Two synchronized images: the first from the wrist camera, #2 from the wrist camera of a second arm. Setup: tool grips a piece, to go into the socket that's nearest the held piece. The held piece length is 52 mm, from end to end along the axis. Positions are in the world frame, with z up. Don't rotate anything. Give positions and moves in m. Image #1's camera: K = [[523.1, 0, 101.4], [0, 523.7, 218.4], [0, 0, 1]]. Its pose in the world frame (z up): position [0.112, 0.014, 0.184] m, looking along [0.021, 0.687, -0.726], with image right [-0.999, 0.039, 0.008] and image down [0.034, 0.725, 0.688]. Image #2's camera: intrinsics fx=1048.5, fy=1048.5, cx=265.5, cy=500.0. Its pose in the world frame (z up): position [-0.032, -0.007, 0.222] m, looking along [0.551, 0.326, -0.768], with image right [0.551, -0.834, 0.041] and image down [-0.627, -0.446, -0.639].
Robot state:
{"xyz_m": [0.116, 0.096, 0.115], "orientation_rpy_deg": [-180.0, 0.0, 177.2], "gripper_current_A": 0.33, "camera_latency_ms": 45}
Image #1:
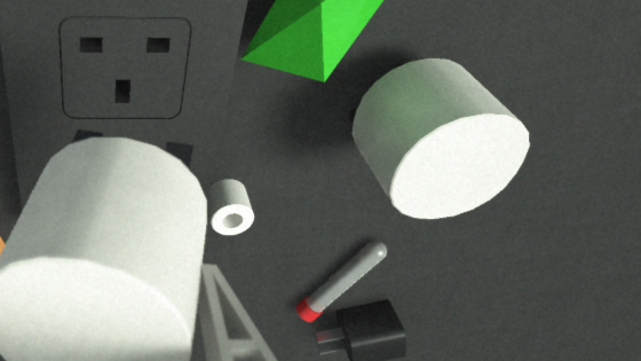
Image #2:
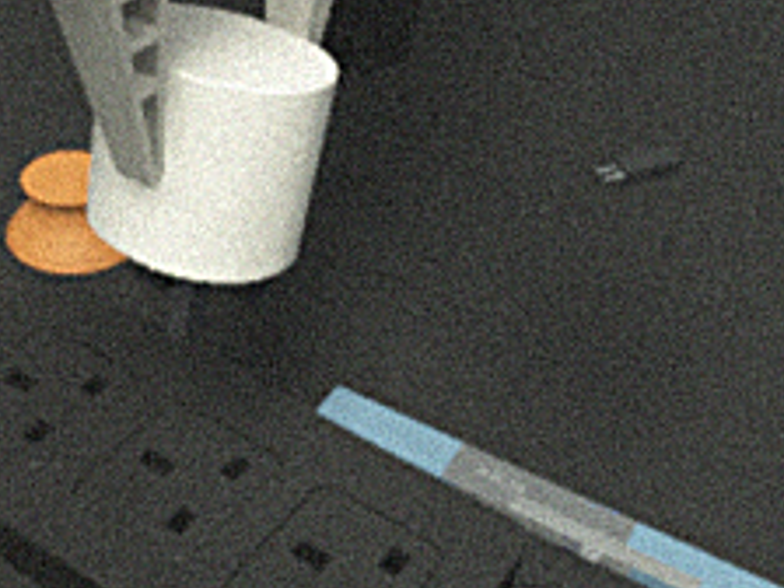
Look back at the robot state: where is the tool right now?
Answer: [0.116, 0.096, 0.115]

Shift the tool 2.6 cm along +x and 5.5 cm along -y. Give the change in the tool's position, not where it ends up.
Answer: [0.026, -0.055, 0.000]

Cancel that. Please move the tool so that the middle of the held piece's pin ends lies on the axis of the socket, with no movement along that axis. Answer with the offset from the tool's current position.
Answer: [0.000, 0.002, 0.000]
